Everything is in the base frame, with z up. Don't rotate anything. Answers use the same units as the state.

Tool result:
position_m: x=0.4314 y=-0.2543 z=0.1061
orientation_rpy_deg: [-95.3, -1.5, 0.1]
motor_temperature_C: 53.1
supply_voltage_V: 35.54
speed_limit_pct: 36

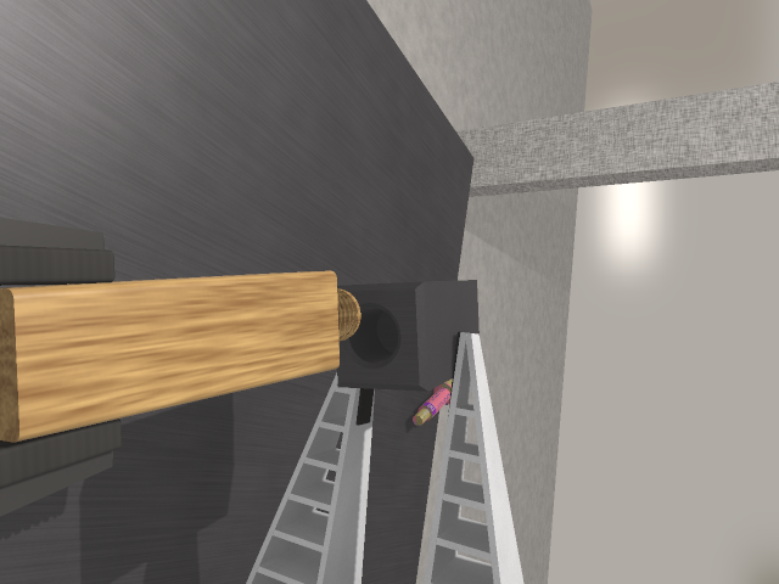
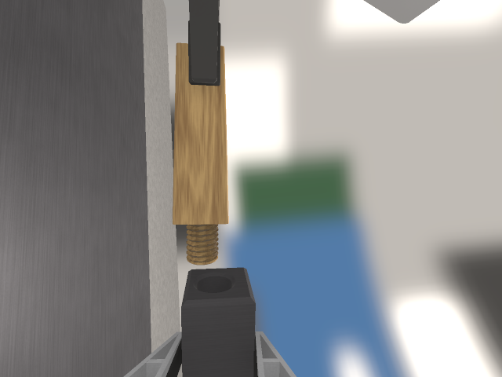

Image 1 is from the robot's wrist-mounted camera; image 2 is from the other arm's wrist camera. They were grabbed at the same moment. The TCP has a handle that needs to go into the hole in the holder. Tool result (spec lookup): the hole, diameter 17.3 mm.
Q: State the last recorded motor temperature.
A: 53.1 C
